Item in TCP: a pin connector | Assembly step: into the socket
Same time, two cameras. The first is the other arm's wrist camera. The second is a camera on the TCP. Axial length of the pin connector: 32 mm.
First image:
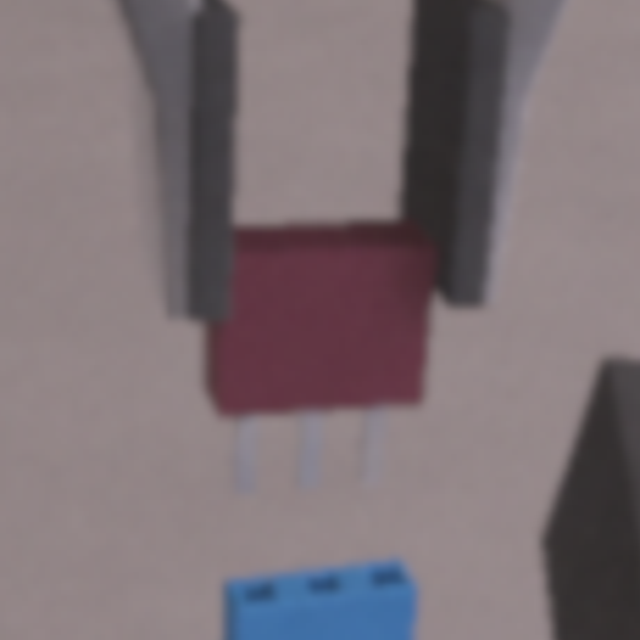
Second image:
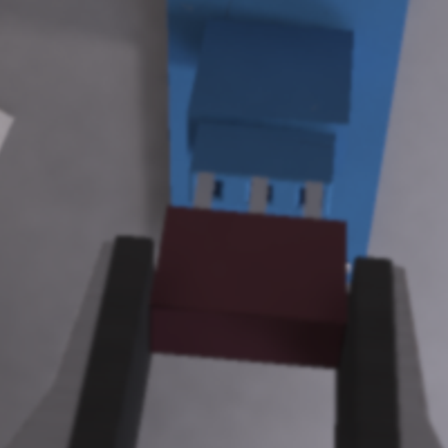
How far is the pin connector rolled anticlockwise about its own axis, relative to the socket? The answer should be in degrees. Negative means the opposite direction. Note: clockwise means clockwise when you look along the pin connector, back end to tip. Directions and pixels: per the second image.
-1
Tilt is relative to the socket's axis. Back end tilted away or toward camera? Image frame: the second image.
toward
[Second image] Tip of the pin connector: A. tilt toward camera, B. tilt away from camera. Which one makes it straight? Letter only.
A
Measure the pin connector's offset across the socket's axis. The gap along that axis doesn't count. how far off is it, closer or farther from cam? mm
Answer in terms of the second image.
closer, 8.9 mm
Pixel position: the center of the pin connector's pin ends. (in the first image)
(306, 484)
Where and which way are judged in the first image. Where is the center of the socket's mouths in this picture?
(321, 582)
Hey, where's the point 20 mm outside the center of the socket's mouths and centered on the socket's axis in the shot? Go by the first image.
(328, 436)
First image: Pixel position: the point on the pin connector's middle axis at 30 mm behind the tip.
(320, 253)
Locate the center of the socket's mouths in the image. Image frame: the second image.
(259, 194)
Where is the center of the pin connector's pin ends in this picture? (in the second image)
(259, 184)
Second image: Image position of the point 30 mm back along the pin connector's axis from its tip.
(246, 327)
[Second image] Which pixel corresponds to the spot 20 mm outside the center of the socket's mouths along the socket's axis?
(247, 281)
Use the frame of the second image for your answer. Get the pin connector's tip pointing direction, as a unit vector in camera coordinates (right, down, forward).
[0.08, -0.73, 0.68]
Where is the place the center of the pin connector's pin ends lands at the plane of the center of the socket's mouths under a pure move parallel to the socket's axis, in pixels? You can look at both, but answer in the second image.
(264, 149)
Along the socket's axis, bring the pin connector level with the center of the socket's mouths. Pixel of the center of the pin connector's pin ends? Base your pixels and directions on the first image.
(303, 543)
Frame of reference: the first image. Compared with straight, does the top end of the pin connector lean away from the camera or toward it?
away
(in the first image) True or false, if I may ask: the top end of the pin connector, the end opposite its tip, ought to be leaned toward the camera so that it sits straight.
True
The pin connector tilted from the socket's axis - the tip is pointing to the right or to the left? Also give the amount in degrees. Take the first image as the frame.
Left, 1°
